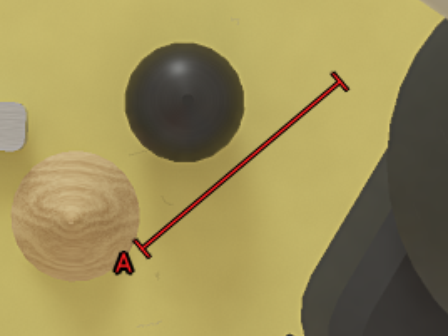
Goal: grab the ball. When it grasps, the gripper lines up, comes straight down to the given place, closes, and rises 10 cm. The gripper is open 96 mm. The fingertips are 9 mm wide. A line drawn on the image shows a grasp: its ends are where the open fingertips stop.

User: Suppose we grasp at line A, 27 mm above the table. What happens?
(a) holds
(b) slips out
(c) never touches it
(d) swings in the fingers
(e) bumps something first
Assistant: c
